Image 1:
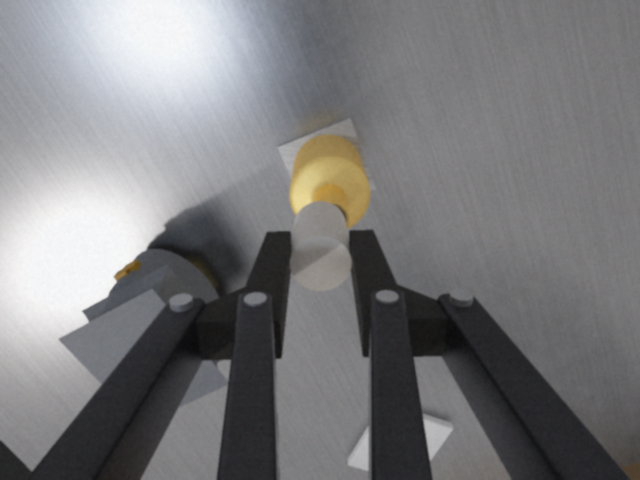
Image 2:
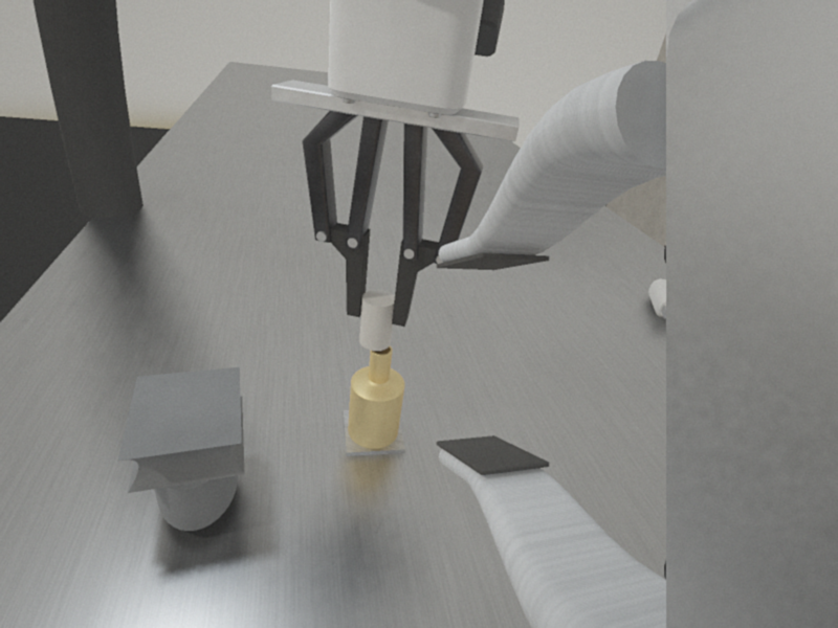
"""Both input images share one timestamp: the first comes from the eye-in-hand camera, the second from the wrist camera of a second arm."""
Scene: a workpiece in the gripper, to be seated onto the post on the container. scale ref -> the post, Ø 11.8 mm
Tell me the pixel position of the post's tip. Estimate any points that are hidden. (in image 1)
(331, 219)
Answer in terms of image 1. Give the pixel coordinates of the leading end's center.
(320, 225)
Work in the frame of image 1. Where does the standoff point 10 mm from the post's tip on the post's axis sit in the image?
(332, 231)
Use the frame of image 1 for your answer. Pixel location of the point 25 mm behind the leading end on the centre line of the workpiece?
(320, 260)
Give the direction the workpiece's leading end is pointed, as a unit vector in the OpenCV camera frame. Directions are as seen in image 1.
[-0.01, -0.41, 0.91]
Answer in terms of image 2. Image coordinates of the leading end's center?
(375, 341)
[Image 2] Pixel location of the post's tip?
(381, 348)
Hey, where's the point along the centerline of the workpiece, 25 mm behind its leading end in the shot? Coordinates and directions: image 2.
(378, 301)
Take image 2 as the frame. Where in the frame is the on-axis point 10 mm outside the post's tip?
(383, 333)
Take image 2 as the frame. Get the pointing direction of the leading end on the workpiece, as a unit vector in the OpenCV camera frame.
[-0.12, 0.84, 0.53]
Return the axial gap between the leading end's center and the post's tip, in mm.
4 mm
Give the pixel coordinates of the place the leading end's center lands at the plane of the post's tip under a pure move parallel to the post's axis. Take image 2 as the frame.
(374, 347)
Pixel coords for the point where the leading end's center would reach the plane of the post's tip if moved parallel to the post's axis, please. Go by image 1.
(319, 220)
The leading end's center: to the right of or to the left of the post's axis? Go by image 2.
left
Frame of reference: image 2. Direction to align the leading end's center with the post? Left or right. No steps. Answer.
right
